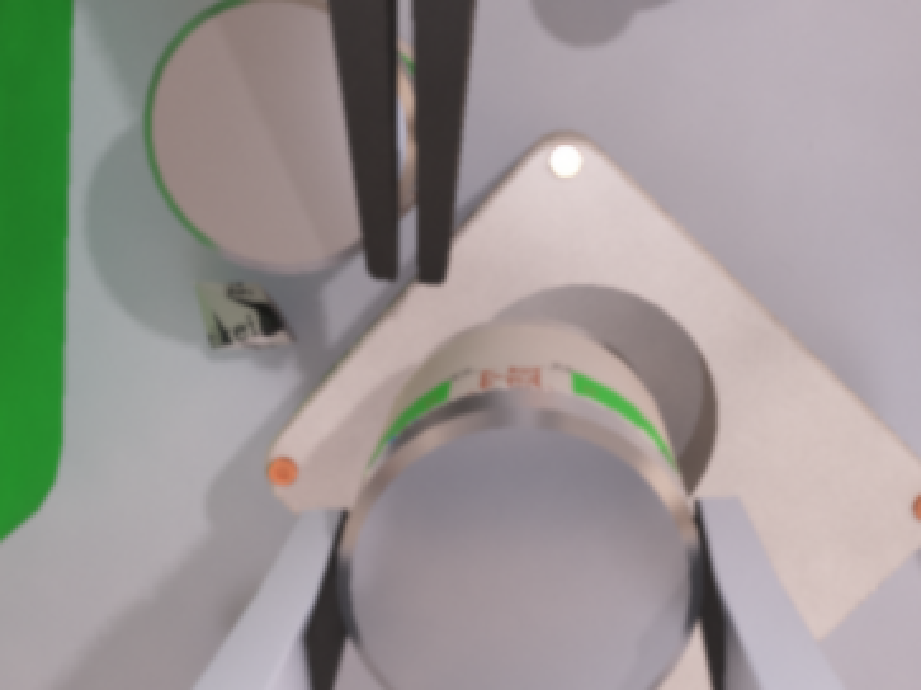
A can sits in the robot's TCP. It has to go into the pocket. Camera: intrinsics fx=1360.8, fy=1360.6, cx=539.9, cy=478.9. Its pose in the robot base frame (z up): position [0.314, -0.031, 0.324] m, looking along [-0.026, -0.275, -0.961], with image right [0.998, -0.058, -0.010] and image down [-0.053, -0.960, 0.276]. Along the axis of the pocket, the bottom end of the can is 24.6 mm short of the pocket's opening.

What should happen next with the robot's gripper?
Swing the can's tail end 2° toward the top of the picture, pivoting on its leading end. Shift the can 10.2 mm to the right. Then slide it straight in.
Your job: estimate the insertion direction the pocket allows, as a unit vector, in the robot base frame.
[0.00, 0.00, -1.00]
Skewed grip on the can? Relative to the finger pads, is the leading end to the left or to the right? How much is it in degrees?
left, 1°
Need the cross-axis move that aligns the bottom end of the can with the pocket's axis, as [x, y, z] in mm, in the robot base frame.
[10.2, -1.0, 0.0]
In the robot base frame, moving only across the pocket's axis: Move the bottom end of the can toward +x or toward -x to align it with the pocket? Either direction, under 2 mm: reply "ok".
+x
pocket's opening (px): (582, 420)
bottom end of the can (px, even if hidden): (524, 451)
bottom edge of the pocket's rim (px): (580, 549)
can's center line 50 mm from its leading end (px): (521, 560)
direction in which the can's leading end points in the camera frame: [0.00, -0.31, 0.95]
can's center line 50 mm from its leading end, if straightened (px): (516, 547)
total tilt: 2°
